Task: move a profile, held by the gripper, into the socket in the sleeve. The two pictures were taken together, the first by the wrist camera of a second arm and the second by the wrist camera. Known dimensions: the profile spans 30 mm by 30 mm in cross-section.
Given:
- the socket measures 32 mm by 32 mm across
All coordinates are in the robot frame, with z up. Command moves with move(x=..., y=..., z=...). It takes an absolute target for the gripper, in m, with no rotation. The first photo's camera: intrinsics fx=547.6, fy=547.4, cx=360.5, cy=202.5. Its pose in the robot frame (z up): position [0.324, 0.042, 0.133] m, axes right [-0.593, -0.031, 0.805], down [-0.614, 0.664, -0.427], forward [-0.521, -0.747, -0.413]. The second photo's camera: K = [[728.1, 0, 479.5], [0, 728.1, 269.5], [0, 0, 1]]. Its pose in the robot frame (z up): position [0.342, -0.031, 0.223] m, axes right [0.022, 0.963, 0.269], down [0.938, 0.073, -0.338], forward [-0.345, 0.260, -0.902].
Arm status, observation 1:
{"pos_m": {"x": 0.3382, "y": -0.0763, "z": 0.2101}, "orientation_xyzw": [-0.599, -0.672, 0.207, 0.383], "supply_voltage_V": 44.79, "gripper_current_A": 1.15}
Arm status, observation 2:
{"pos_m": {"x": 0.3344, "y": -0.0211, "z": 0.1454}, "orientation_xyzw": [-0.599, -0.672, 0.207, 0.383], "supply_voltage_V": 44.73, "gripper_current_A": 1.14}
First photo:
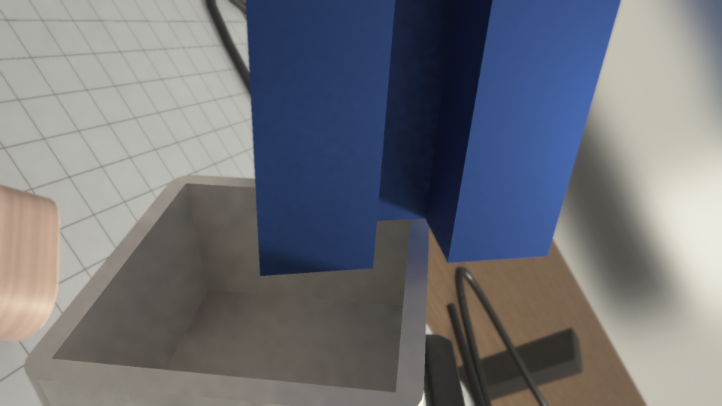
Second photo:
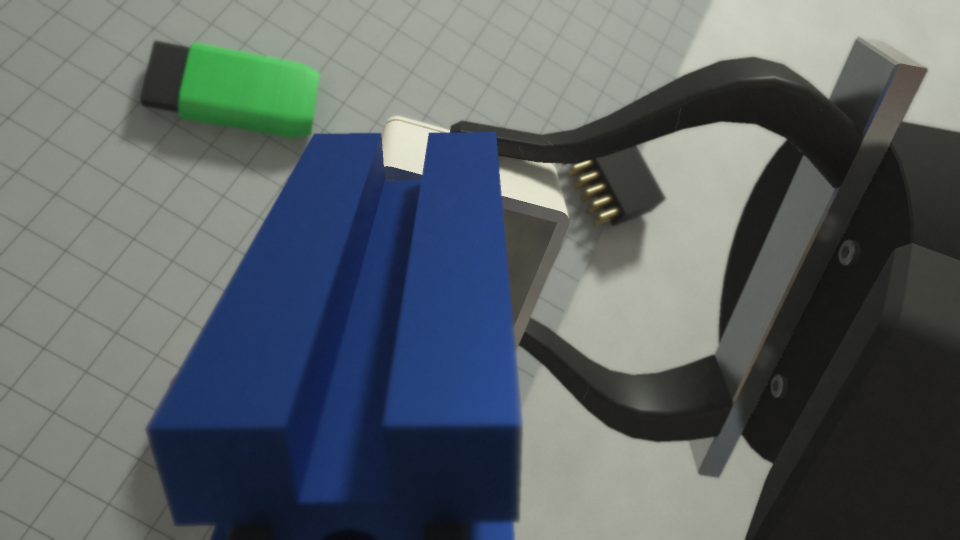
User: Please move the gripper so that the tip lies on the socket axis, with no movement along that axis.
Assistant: move(x=0.3432, y=-0.0117, z=0.1357)
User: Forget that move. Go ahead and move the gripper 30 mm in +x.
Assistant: move(x=0.3644, y=-0.0211, z=0.1454)
